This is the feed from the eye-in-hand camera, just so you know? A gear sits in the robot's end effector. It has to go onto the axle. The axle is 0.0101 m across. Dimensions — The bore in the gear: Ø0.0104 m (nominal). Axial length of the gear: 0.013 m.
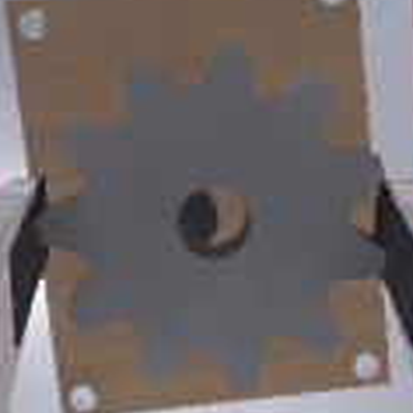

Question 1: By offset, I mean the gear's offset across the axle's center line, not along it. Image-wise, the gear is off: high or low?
High

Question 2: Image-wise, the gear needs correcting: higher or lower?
Lower

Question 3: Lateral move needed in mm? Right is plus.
-3.7 mm
